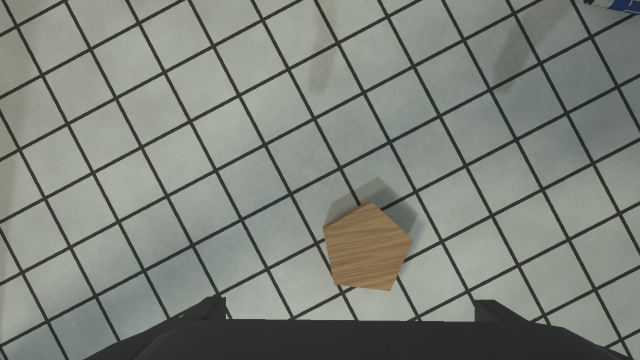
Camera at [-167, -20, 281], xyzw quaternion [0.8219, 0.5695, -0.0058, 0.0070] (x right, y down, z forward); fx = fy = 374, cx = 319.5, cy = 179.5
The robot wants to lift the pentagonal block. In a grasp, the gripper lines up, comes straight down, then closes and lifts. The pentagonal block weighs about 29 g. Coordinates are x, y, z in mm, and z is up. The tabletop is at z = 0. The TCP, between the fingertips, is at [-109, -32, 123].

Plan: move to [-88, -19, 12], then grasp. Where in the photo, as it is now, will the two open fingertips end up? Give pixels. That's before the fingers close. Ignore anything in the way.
[294, 279] and [440, 280]

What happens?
It's held firmly, and lifts cleanly.
